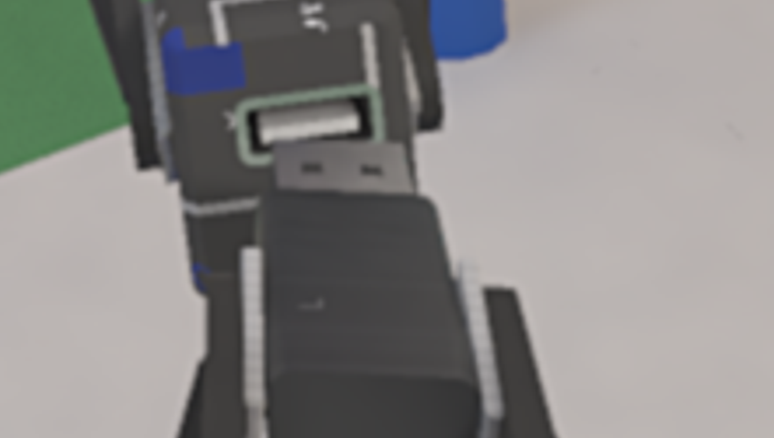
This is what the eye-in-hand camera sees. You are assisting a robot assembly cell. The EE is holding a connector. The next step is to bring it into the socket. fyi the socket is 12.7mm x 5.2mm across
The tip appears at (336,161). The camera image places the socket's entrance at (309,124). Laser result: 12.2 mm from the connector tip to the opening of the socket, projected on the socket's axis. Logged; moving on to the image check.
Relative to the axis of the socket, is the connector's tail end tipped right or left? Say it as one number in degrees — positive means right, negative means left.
-5
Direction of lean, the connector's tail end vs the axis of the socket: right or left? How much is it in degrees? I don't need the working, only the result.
5 degrees left
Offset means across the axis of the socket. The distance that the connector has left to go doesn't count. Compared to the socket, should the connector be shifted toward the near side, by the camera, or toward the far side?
Toward the far side, 1.9 mm.
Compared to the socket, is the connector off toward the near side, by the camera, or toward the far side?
Toward the near side, 1.9 mm.
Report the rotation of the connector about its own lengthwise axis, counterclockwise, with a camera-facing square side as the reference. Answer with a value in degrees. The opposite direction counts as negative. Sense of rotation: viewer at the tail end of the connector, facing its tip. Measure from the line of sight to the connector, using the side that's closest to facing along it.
-10
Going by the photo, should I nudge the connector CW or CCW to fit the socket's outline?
Nudge it 8° CCW.
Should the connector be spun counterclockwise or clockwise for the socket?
Counterclockwise
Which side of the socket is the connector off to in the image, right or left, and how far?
Right, 1.3 mm
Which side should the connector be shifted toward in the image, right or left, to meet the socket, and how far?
Left, 1.3 mm
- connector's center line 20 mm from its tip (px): (352,280)
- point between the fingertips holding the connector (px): (354,307)
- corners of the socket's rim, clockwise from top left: (244,109), (370,92), (375,139), (249,156)
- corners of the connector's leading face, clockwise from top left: (272,136), (403,142), (400,186), (270,181)
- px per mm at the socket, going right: 10.0
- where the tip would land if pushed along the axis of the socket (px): (317,103)
